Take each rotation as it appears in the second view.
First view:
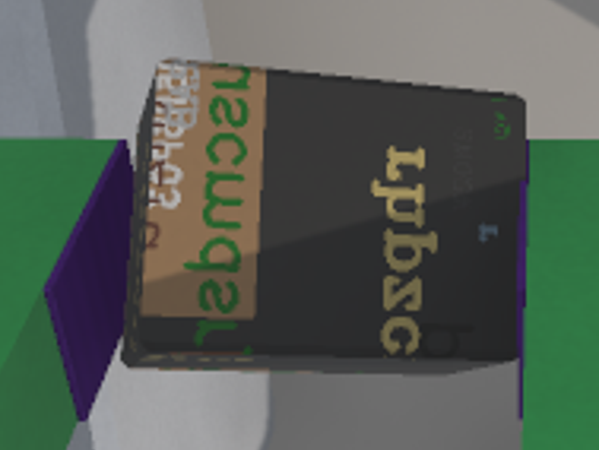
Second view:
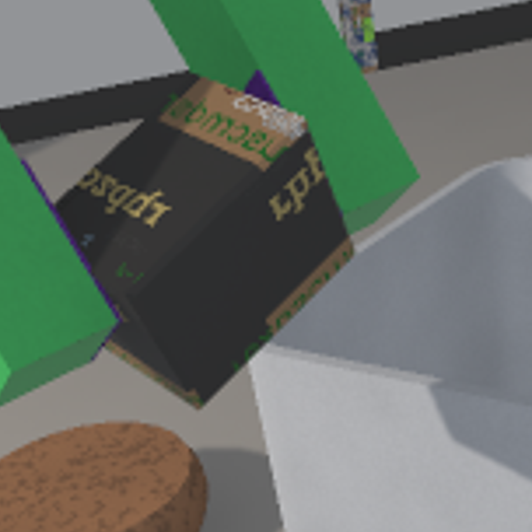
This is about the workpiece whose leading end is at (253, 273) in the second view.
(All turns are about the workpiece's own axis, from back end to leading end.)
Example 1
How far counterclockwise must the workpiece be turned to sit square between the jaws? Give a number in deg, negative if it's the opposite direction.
-20.9
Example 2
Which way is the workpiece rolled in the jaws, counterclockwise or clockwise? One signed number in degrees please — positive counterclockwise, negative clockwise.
20.9
